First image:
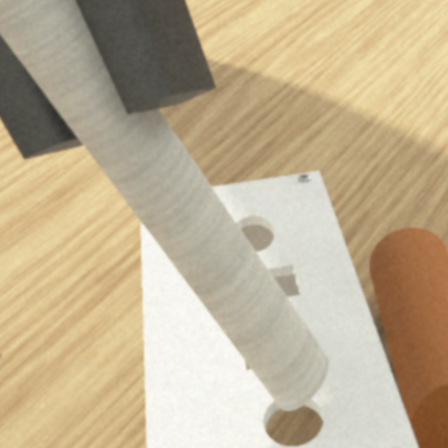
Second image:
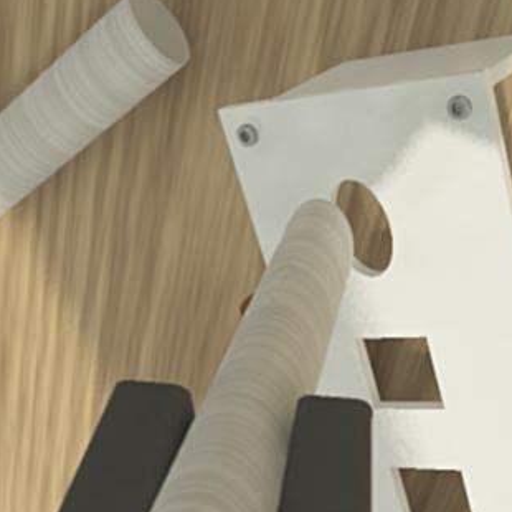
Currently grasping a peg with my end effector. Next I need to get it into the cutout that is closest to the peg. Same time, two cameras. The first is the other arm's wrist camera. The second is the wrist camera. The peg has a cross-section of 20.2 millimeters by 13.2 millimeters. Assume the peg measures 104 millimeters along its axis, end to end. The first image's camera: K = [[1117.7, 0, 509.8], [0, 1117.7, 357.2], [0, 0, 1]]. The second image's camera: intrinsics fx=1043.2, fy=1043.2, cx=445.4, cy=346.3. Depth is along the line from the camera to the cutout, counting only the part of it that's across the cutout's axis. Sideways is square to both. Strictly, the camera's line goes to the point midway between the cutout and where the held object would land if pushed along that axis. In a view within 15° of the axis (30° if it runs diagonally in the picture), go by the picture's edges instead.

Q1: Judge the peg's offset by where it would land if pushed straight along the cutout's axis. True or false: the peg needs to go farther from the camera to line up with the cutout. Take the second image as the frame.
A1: False

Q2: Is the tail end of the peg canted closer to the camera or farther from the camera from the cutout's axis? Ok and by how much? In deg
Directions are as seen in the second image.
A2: 19° closer

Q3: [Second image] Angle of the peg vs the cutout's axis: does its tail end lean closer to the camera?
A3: yes

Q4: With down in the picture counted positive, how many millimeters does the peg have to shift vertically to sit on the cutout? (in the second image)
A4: 2.0 mm

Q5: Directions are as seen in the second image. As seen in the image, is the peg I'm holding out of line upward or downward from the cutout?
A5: upward
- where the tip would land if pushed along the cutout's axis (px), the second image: x=345, y=228
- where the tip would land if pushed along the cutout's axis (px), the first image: x=308, y=417
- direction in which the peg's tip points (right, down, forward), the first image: [0.40, 0.72, 0.57]
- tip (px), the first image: x=302, y=379
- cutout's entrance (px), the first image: x=293, y=419
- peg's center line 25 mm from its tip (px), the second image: x=298, y=303
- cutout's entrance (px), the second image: x=360, y=229
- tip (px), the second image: x=318, y=249
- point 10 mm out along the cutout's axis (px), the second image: x=336, y=249
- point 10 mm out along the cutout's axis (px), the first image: x=286, y=383
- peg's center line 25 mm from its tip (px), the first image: x=241, y=294

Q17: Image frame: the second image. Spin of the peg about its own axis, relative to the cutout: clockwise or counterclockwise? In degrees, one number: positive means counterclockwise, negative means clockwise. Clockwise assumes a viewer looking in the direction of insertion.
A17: -17

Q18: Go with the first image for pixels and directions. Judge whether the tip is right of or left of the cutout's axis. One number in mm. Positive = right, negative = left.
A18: 3.5
